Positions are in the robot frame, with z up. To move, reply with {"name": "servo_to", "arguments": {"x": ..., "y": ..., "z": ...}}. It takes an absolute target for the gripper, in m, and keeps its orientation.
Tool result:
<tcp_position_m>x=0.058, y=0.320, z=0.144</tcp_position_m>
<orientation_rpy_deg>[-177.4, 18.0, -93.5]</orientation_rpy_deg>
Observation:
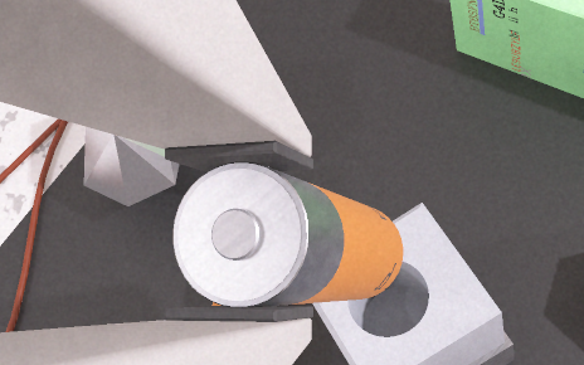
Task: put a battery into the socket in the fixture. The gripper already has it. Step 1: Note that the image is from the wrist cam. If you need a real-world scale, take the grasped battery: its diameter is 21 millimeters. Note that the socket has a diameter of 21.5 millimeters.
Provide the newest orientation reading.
[-177.4, 18.0, -93.5]
